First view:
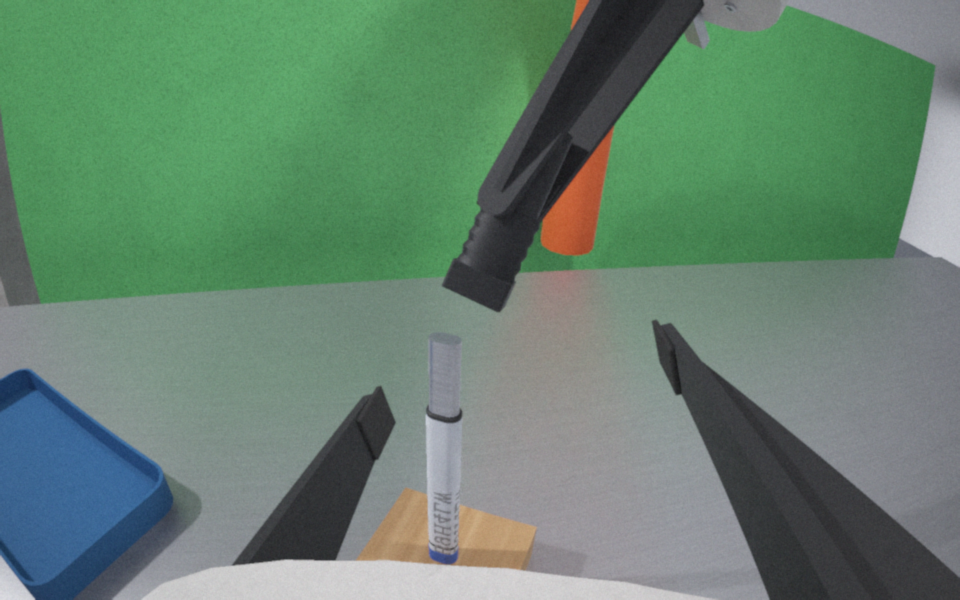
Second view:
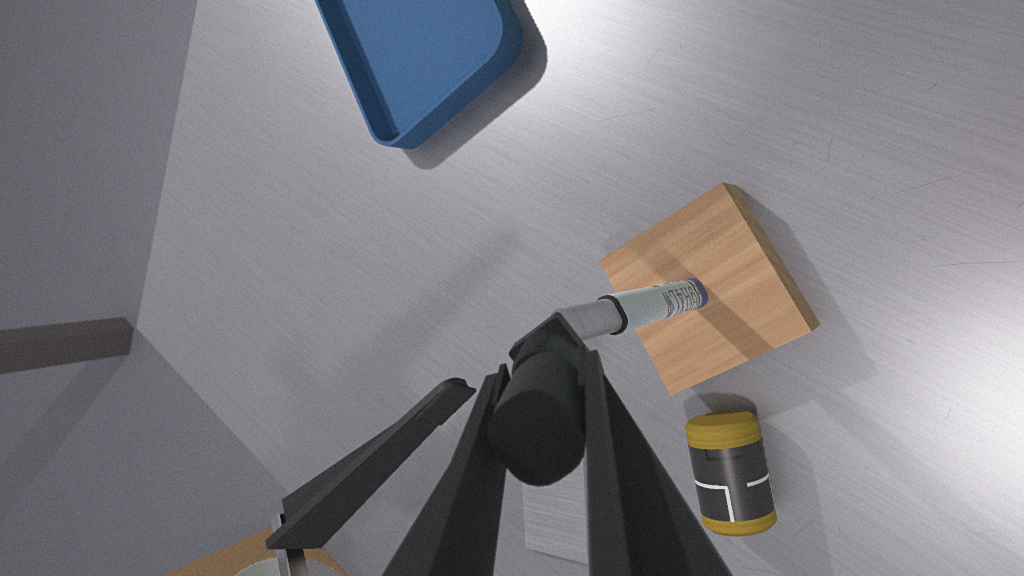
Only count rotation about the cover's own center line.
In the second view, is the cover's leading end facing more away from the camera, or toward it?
away
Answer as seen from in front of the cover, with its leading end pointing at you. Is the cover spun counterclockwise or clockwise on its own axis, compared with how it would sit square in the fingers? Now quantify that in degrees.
clockwise, 23 degrees
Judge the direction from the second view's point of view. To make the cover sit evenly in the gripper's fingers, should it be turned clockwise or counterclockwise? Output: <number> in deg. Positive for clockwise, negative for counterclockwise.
23
